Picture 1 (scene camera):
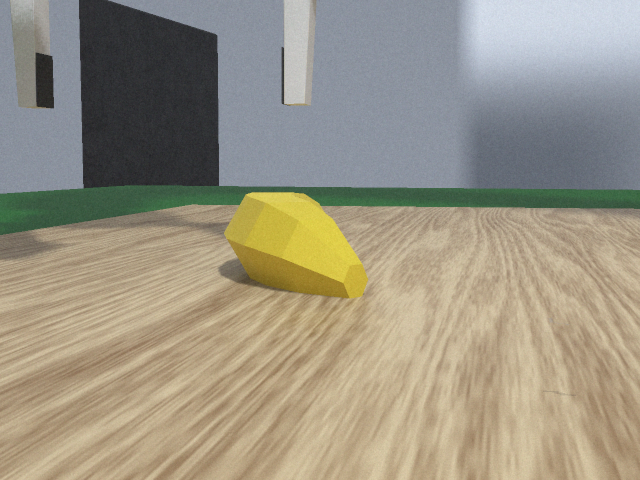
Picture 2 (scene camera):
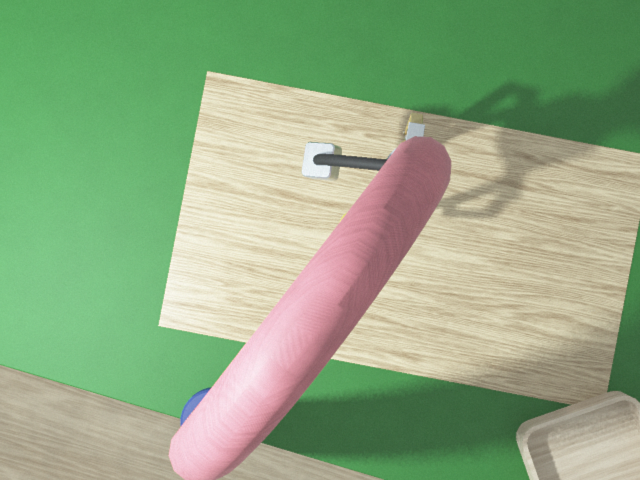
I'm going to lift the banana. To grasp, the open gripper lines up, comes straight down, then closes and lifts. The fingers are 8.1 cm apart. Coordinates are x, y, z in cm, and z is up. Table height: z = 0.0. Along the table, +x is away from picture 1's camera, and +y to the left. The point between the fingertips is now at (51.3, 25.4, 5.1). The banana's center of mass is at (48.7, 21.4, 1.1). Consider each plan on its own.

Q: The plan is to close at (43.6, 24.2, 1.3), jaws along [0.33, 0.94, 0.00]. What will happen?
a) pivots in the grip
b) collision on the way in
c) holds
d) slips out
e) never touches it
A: e

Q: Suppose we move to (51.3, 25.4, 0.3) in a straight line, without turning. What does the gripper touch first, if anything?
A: The banana

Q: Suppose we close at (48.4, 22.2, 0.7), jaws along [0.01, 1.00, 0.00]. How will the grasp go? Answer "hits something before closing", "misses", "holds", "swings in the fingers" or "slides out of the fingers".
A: holds

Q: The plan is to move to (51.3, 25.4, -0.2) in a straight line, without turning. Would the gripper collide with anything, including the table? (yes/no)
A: yes

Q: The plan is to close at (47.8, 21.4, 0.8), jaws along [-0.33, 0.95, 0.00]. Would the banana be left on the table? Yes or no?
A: No

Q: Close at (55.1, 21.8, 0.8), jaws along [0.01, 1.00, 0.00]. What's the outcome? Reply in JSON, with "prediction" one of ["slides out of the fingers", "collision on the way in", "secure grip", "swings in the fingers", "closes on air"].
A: {"prediction": "closes on air"}
